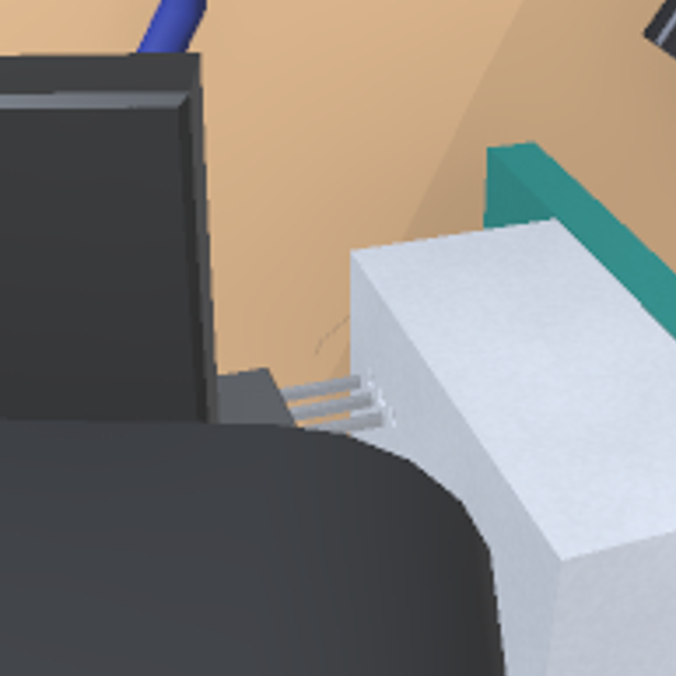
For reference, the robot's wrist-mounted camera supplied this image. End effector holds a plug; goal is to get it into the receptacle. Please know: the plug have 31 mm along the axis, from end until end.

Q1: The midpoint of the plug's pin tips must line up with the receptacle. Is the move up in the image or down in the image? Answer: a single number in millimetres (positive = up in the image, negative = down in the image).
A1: 0.0
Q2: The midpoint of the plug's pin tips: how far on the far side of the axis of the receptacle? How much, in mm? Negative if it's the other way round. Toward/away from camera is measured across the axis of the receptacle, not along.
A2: 0.1
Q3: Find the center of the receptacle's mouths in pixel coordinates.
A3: [381, 397]
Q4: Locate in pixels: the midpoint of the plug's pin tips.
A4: [370, 399]
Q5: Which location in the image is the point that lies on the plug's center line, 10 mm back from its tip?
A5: [275, 417]
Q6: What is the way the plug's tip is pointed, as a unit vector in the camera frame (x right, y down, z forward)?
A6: [0.95, -0.14, 0.28]
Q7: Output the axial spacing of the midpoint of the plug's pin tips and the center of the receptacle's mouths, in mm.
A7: 1.1 mm
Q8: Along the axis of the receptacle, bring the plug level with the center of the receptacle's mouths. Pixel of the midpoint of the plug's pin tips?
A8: [381, 397]
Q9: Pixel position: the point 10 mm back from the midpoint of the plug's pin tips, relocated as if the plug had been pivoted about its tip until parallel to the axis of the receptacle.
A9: [275, 417]
